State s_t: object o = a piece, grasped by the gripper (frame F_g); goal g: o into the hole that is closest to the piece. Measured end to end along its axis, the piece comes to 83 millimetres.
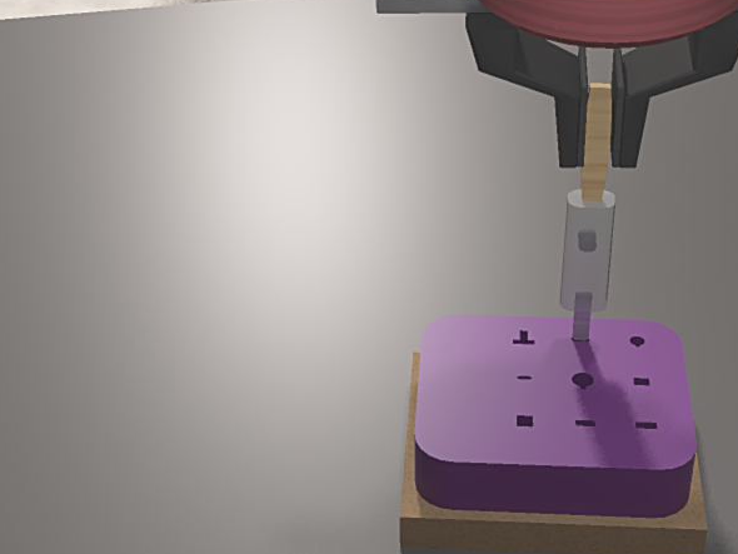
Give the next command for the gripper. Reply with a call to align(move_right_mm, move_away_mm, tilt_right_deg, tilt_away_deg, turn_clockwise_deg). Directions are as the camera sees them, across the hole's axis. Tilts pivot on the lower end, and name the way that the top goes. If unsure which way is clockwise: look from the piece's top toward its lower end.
align(0.0, 0.0, 0, 0, 0)
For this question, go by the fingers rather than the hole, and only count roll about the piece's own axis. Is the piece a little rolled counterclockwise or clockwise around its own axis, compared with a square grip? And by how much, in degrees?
Hard to tell from this view: probably between 4° clockwise and 25° counterclockwise. I'd look again from closer, or from another side.
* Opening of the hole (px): [580, 339]
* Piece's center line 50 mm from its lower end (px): [591, 193]
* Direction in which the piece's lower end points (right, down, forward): [0.03, 0.81, 0.59]
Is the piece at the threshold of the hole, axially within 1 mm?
Yes
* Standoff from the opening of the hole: 0 mm
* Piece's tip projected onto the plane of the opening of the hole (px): [580, 339]
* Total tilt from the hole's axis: 0°
